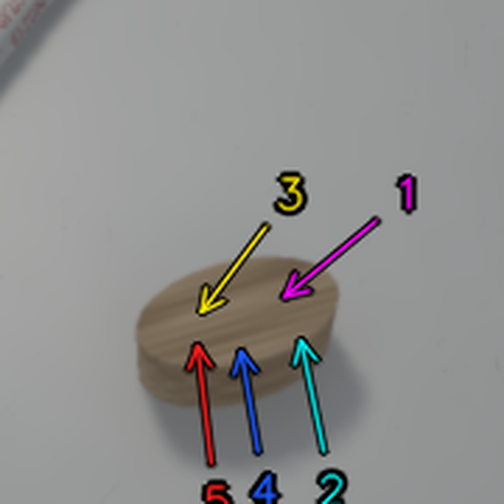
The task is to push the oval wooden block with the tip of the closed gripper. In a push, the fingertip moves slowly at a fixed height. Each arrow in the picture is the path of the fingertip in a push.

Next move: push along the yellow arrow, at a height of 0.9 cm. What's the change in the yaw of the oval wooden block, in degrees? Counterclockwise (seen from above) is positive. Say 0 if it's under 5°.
19
